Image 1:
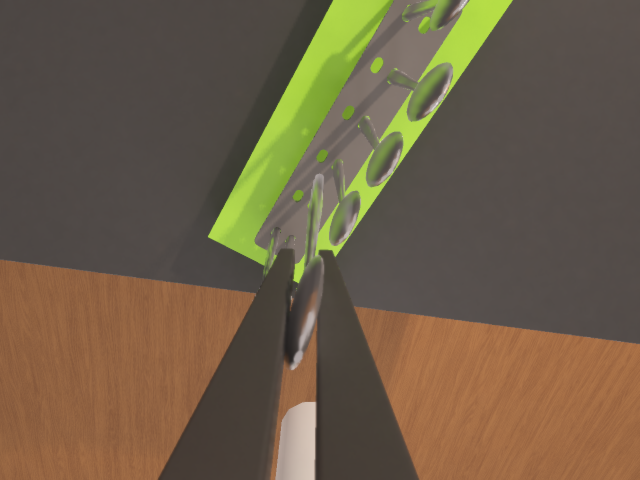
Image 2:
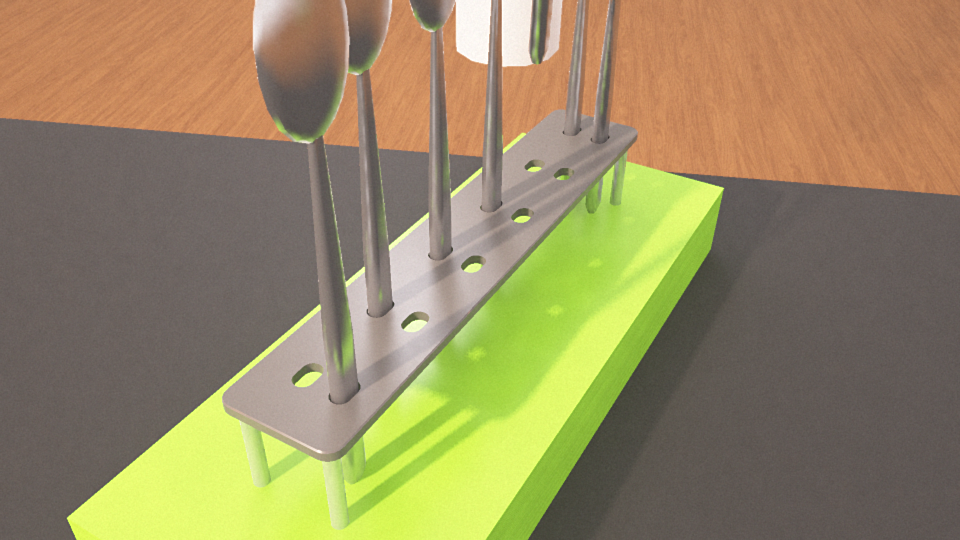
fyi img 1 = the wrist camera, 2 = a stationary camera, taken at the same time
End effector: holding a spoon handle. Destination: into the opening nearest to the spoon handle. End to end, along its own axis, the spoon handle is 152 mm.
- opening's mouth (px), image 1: (322, 156)
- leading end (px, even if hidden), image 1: (318, 179)
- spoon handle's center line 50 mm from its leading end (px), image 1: (315, 209)
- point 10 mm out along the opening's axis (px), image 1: (322, 160)
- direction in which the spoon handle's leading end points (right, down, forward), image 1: [0.03, -0.41, 0.91]
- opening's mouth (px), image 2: (522, 215)
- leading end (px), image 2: (537, 60)
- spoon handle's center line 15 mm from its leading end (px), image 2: (541, 13)
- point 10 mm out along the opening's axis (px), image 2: (523, 190)
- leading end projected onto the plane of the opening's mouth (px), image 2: (528, 217)
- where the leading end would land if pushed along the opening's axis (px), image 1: (319, 154)
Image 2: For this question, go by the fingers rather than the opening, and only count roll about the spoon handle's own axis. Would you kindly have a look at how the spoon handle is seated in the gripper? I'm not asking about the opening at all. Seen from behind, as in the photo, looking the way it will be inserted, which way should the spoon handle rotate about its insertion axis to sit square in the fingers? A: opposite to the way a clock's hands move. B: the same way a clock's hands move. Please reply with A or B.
A
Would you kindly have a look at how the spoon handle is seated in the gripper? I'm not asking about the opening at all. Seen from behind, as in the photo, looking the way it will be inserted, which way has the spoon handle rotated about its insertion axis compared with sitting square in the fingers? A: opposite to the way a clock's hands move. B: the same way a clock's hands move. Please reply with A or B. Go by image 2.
B
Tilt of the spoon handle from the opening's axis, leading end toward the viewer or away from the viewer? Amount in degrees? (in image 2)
away, 1°
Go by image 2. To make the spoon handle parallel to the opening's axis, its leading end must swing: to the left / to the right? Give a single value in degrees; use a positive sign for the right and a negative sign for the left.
2
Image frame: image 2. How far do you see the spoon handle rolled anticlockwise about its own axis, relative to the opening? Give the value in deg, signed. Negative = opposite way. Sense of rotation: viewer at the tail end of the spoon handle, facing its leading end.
10
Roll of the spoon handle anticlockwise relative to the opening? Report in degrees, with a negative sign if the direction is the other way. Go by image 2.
10
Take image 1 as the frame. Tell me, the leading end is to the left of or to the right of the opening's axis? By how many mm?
left, 2 mm
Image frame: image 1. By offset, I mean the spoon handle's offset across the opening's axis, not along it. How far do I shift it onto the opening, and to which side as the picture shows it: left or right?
2 mm to the right
